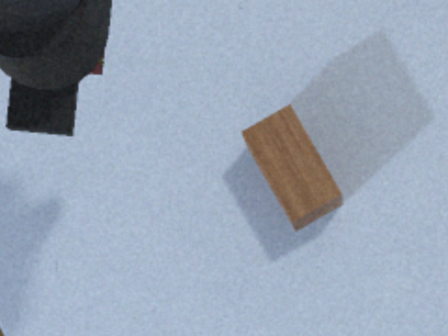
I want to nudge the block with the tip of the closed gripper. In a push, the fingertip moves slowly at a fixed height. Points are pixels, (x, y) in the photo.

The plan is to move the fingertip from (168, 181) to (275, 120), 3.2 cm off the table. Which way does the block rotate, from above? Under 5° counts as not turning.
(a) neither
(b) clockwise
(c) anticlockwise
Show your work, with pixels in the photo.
In the photo, it goes mostly right.
The center of mass is at (293, 169). Projected to the push's height, it's at (291, 165).
The push's line passes above the center of mass.
Pushing right, above the center of mass, turns it clockwise.
Answer: b
